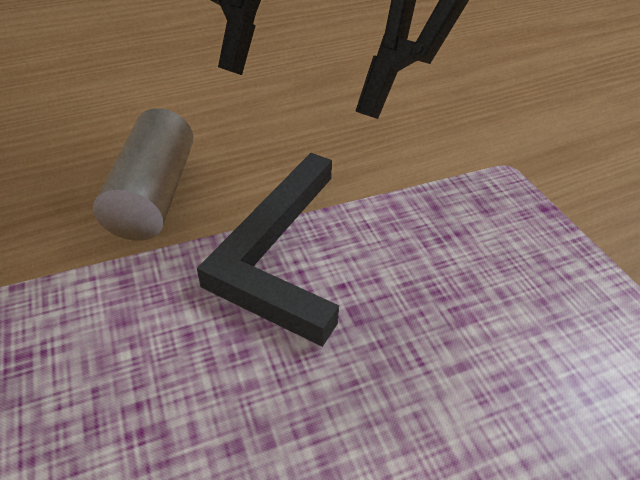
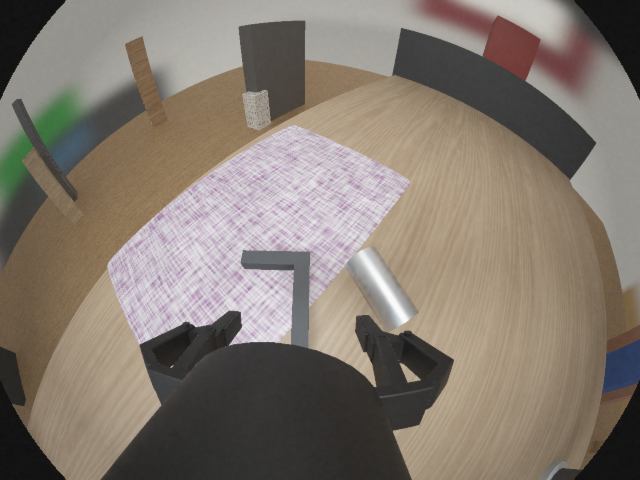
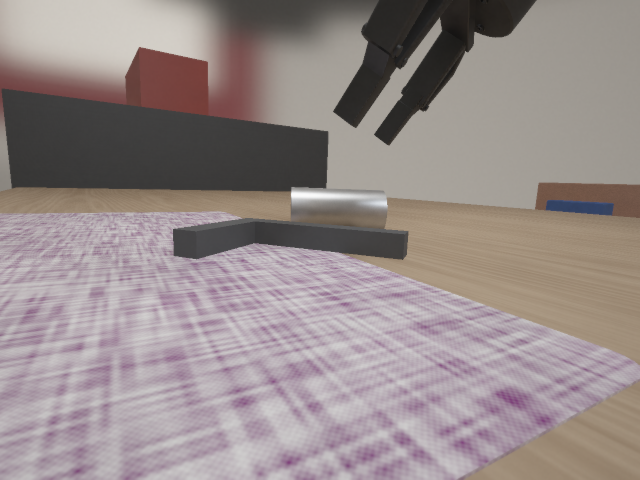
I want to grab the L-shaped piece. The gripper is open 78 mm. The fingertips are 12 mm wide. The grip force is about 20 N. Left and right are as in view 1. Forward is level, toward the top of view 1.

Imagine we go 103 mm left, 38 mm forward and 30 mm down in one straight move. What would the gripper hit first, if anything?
Nothing
